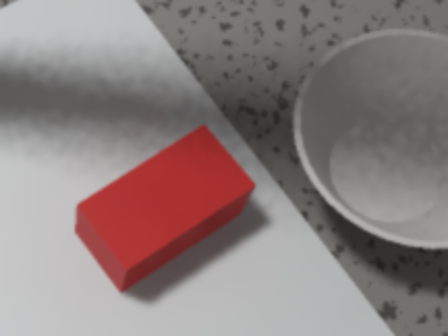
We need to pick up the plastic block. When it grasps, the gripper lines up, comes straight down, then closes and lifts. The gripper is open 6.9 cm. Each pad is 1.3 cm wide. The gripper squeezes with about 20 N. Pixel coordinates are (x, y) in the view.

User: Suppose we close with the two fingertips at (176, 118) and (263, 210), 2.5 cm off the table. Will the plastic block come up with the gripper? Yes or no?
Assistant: Yes
